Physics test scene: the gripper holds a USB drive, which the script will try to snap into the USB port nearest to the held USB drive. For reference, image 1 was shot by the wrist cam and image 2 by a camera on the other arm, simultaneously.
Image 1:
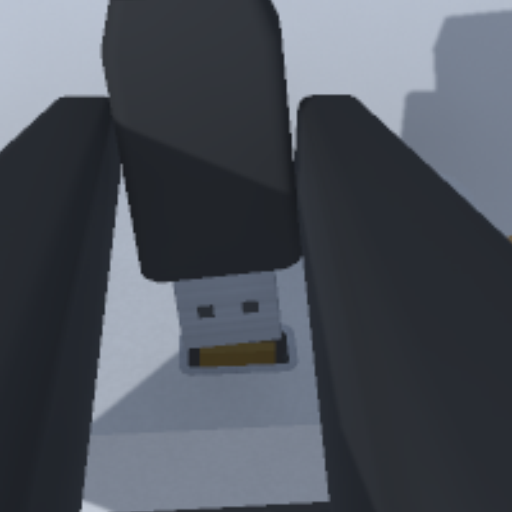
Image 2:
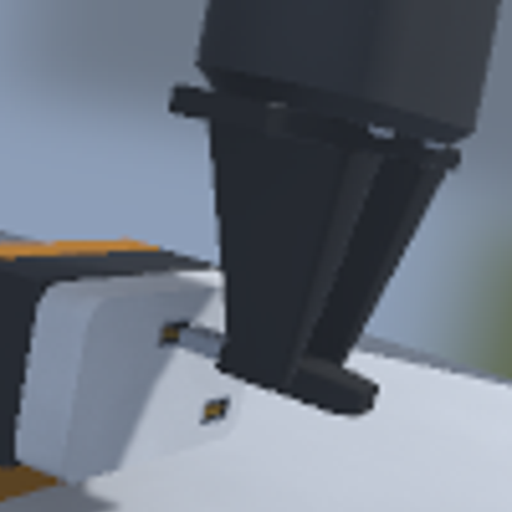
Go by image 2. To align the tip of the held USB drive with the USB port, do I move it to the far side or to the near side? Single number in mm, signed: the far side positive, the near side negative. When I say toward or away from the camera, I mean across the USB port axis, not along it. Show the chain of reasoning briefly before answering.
Image 2: leading end at (188, 335), USB port at (174, 333)
Image 1: leading end at (232, 331), USB port at (237, 349)
Let g be the gap along the axis, d the offset away from image 2's camera, and s the offset downward in image 2
s ≈ -0.5 mm
In image 2 it looks 3.4 mm out along the axis: 0.88 g + 0.48 d = 3.4
In image 1 it looks -0.7 mm across the axis (right is positive): -0.99 d + 0.16 s = -0.7
Solving: g = 3.5 mm, d = 0.6 mm
So: -0.6
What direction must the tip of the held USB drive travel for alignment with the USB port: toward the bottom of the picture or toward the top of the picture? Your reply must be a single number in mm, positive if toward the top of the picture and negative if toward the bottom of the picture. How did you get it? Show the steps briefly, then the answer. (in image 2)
Leading end at (188, 335), USB port at (174, 333)
Gap along the axis ≈ 3.5 mm
Pushed straight in, it lands at (176, 331)
Its miss has a component of 2.0 px toward the top of the picture
Scale that way ≈ 4.11 px/mm
Offset = 2.0 / 4.11 = 0.5 mm
So: -0.5
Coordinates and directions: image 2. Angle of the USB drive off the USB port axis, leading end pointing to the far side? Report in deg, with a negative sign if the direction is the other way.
-7
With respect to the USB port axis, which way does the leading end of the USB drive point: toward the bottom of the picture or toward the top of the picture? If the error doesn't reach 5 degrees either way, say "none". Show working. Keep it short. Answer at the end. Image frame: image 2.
Leading end at (188, 335)
30 mm back along its center line: (300, 376)
If it were straight, that would be at (296, 371)
The difference has a component of 3.3 px toward the bottom of the picture
At about 4.31 px/mm, that's 3.3 / 4.31 = 0.8 mm
Its tail end leans asin(0.8 / 30) = 2° that way, so its leading end points toward the top of the picture
So: none
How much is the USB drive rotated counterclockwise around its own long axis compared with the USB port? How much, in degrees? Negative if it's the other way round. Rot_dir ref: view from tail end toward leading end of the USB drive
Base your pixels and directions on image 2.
-1
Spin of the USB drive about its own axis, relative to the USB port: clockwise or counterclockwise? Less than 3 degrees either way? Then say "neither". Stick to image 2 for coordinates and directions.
neither
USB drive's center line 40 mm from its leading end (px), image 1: (192, 43)
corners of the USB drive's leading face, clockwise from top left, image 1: (184, 322), (279, 311), (282, 340), (183, 351)
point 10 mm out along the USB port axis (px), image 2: (209, 344)
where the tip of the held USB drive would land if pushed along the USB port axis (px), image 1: (232, 351)
